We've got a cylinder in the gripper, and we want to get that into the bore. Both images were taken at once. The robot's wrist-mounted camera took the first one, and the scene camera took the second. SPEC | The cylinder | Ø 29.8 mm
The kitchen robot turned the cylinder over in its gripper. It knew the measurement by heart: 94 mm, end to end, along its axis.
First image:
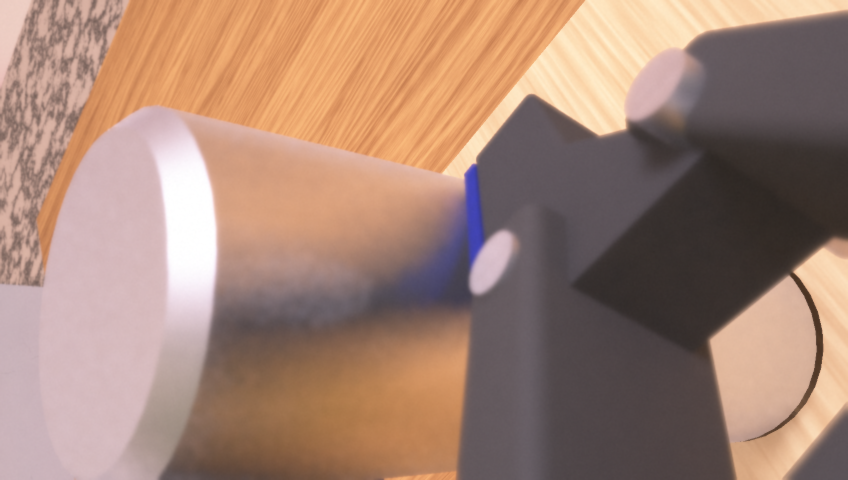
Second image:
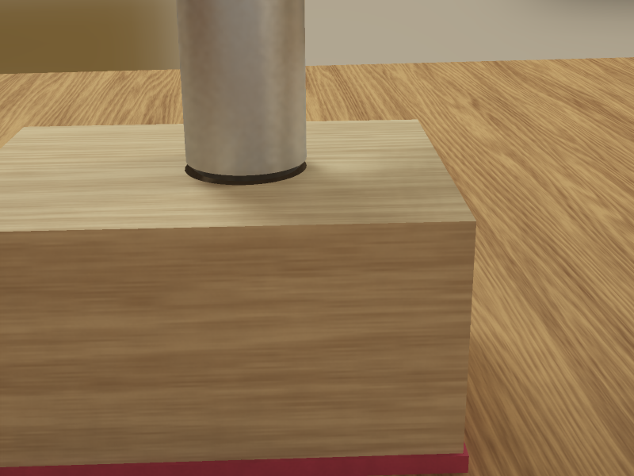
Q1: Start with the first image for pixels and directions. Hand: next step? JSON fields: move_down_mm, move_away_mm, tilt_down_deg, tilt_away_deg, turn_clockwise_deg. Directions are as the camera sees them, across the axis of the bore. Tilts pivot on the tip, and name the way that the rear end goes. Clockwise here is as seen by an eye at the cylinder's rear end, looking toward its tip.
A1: {"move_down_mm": -0.2, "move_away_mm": 0.1, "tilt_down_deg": 0, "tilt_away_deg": 0, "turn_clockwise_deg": 0}
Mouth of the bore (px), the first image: [720, 340]
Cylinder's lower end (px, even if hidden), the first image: [720, 341]
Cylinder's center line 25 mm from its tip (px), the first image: [626, 335]
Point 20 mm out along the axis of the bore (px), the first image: [647, 335]
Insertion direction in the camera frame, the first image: [0.75, 0.12, 0.65]
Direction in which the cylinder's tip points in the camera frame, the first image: [0.74, 0.12, 0.66]
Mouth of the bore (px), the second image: [245, 166]
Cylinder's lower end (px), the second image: [246, 165]
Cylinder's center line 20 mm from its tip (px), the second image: [243, 85]
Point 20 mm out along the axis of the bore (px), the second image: [242, 86]
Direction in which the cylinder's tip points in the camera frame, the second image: [0.01, 0.93, 0.36]
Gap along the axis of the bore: 0.2 mm
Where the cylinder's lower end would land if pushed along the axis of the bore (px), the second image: [246, 166]
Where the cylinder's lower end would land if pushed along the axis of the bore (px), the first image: [721, 341]
